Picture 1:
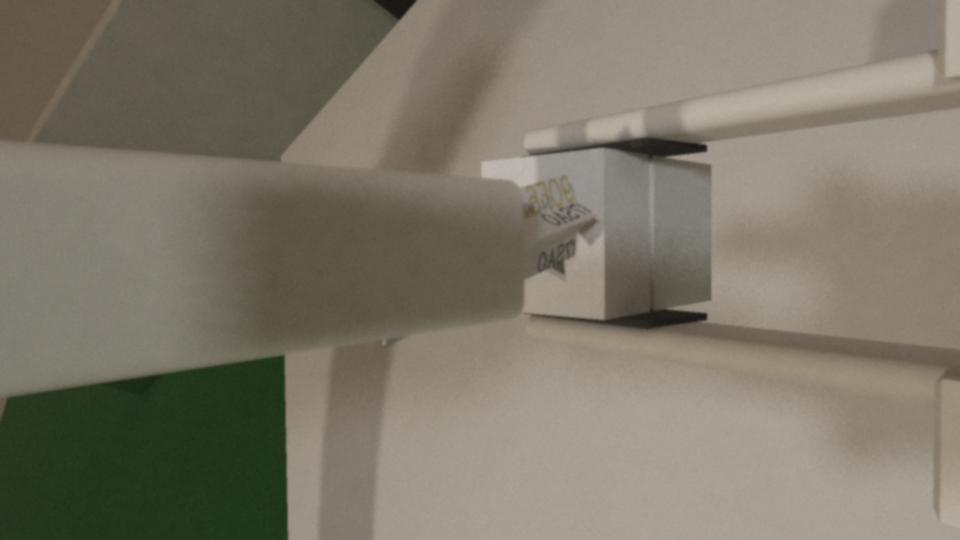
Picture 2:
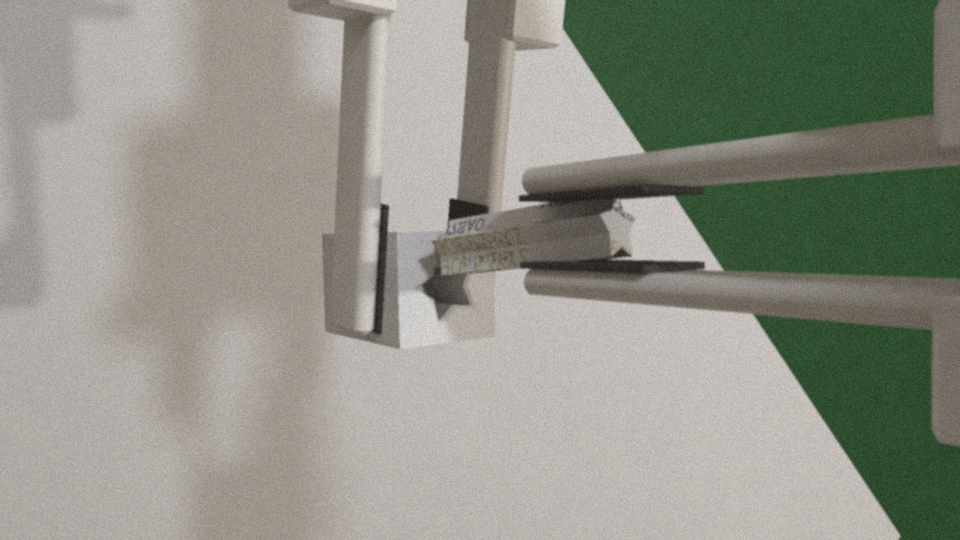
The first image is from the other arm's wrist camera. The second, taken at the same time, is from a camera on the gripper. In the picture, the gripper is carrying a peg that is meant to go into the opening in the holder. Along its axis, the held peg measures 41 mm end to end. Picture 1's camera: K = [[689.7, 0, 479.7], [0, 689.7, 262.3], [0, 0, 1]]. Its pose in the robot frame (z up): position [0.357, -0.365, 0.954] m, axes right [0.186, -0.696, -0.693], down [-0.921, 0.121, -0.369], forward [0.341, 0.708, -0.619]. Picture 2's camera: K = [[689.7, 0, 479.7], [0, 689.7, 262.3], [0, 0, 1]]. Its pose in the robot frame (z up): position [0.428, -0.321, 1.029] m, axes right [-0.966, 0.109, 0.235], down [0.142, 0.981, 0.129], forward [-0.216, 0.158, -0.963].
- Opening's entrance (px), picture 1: x=538, y=235
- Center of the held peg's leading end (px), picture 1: x=558, y=215
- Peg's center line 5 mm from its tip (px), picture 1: x=541, y=222
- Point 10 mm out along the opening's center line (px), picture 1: x=498, y=235
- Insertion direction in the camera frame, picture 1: [0.68, -0.04, 0.73]
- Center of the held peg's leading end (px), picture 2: x=451, y=250
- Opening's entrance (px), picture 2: x=448, y=286
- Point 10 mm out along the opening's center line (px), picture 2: x=475, y=289
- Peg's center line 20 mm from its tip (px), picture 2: x=525, y=240
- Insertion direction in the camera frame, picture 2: [-0.61, -0.02, 0.79]
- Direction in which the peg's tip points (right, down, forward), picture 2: [-0.75, 0.09, 0.66]
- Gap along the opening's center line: 5.7 mm
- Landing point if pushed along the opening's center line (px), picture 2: x=437, y=250
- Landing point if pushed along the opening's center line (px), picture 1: x=580, y=216
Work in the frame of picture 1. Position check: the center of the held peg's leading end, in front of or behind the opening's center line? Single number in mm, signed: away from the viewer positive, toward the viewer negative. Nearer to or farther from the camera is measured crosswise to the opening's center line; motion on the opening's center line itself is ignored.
-8.2
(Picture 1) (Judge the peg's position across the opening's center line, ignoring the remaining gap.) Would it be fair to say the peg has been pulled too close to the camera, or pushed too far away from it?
pulled
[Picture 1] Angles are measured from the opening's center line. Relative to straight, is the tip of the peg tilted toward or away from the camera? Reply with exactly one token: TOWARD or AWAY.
AWAY
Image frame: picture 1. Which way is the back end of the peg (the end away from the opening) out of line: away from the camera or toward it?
Toward it
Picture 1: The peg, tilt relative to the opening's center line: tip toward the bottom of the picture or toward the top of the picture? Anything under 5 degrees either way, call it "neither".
Up
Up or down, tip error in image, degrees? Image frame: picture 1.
Up 11°
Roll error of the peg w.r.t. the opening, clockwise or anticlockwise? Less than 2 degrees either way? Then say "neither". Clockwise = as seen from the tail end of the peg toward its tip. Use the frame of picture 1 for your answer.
Clockwise
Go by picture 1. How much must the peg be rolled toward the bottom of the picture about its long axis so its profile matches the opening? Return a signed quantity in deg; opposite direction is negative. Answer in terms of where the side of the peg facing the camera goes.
-19
